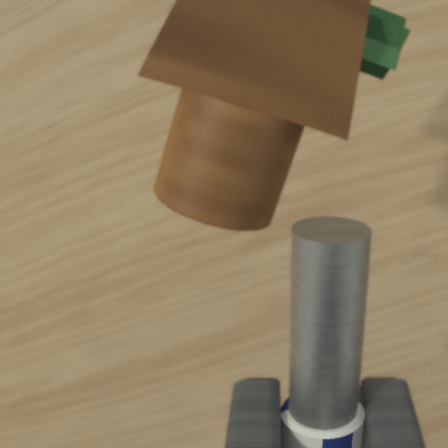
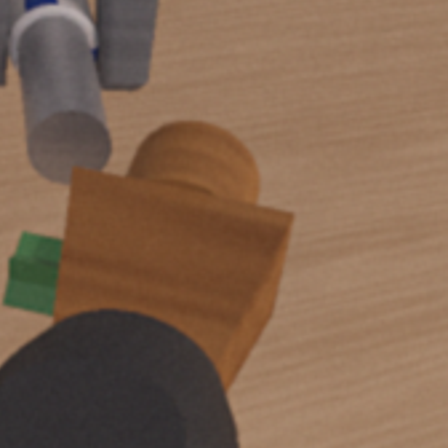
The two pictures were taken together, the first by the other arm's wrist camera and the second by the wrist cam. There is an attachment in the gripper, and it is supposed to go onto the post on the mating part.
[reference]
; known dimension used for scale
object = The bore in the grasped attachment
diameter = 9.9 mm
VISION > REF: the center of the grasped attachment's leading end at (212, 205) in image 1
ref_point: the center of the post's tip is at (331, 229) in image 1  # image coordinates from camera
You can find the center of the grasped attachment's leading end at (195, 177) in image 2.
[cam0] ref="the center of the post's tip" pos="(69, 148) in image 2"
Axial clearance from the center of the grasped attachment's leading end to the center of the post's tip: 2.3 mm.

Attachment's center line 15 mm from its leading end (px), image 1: (252, 80)
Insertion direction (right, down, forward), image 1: [0.00, 0.89, 0.46]
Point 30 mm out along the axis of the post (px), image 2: (95, 319)
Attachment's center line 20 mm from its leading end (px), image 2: (162, 281)
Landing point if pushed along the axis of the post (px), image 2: (192, 166)
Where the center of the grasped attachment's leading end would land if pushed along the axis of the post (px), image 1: (212, 224)
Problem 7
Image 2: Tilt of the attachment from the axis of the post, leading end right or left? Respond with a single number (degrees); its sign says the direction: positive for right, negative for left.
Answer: +18
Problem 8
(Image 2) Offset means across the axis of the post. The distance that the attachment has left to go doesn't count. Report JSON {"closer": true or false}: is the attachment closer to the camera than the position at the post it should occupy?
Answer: {"closer": false}
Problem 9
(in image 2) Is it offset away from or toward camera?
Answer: Away
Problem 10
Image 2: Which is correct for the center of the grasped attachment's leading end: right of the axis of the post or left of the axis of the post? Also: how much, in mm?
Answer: 12.5 mm right
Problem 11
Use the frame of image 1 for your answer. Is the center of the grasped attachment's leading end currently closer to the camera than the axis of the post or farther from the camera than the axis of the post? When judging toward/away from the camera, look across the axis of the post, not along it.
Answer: Farther
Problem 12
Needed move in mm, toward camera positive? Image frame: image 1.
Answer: 1.7 mm
